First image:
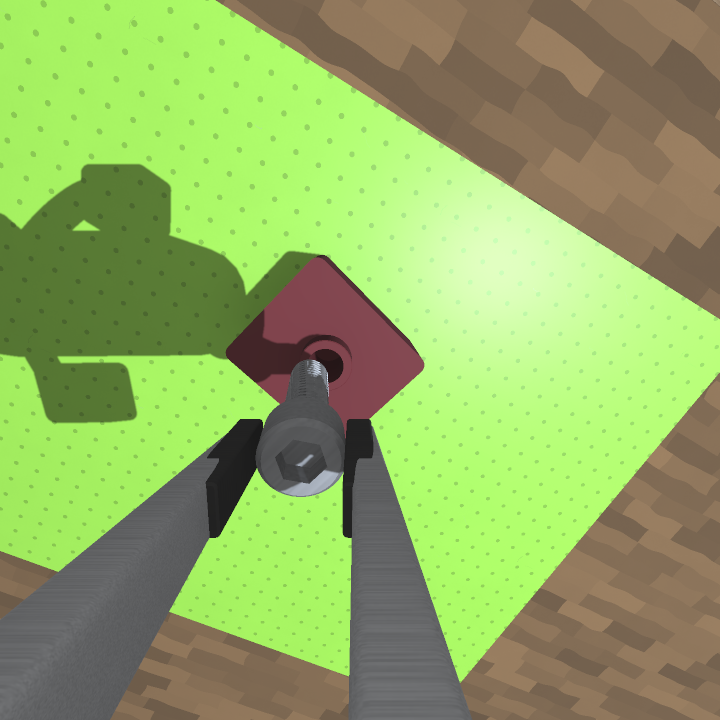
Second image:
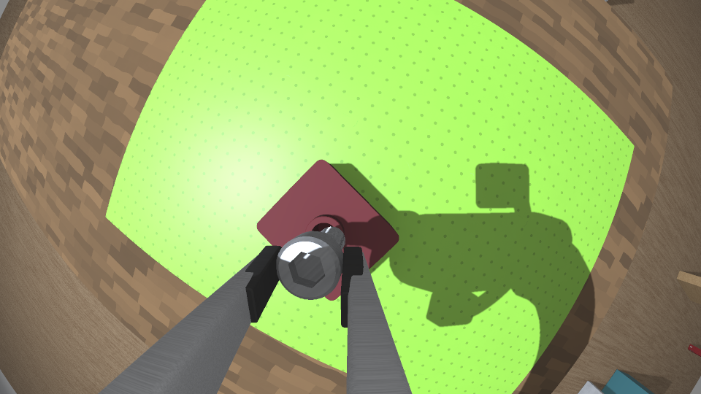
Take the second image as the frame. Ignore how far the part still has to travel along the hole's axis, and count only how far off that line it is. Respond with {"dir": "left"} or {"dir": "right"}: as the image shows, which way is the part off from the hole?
{"dir": "right"}

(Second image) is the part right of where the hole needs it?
yes

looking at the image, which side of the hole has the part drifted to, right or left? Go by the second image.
right

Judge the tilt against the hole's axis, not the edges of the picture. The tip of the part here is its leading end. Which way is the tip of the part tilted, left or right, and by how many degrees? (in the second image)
Right, 3.2 degrees
